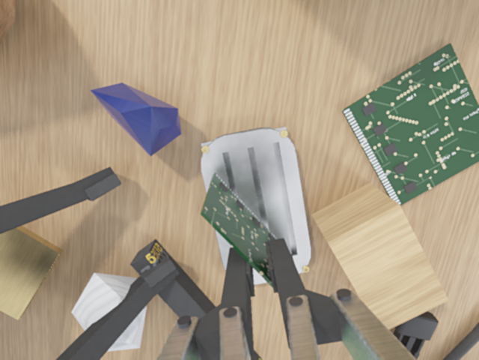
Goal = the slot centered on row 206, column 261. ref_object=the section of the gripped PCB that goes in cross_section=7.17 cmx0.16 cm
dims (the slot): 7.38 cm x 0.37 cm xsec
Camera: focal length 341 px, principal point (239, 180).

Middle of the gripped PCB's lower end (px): (253, 215)
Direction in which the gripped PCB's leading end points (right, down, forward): [0.00, -0.25, 0.97]
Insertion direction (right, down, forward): [0.00, -0.25, 0.97]
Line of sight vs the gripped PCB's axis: 20.6°
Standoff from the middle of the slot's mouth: 1 mm
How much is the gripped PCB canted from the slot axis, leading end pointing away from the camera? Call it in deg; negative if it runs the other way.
0.0
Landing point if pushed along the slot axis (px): (253, 214)
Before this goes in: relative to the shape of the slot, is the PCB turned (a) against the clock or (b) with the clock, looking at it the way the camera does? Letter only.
a
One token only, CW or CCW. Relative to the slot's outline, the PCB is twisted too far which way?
CCW
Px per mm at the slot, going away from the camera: 1.5
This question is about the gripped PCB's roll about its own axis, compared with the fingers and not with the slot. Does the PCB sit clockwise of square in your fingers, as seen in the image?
No
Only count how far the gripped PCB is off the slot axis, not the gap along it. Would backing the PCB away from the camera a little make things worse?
Yes
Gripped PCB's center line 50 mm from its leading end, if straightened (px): (257, 252)
